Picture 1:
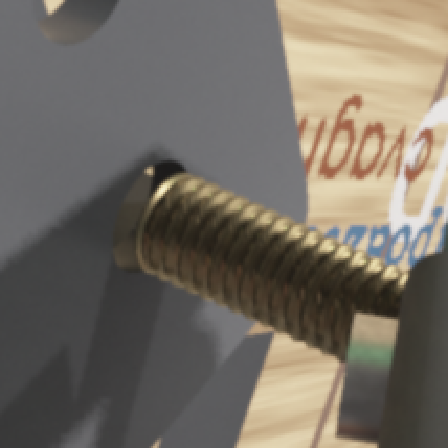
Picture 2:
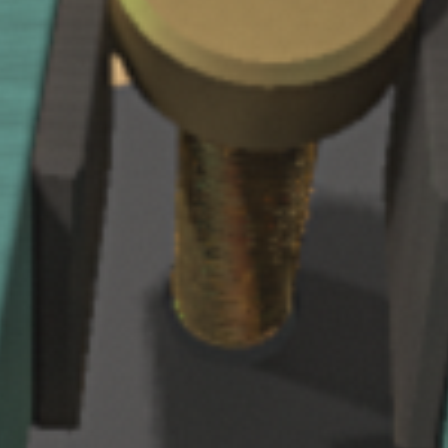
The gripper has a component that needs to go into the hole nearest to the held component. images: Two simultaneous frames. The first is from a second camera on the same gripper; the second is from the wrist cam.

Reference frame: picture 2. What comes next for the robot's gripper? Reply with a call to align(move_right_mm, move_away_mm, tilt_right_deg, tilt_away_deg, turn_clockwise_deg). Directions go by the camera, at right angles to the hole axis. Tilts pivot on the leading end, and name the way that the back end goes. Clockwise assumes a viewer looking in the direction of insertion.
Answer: align(0.0, -0.2, 0, 0, 0)
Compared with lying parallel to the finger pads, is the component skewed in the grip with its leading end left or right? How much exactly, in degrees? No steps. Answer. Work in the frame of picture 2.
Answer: left, 0.1°
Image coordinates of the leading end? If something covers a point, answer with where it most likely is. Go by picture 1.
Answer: (165, 221)
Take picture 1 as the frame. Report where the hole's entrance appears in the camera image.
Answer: (152, 217)
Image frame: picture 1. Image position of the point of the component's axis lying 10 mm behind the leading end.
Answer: (281, 273)
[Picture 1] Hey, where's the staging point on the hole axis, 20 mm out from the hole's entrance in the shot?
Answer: (386, 324)
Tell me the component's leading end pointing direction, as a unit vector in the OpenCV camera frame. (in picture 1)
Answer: [-0.88, -0.40, 0.26]
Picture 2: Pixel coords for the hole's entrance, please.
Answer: (231, 302)
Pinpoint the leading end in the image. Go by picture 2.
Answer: (232, 293)
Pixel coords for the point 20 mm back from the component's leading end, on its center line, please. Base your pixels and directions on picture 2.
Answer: (246, 159)
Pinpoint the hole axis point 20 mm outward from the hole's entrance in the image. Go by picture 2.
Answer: (244, 172)
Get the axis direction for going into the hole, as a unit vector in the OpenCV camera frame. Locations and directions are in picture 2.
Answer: [-0.06, 0.48, 0.88]
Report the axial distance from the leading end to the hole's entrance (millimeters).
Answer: 1 mm
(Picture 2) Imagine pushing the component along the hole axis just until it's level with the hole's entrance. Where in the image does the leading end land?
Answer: (231, 299)
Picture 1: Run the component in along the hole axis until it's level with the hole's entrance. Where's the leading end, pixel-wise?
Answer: (154, 216)
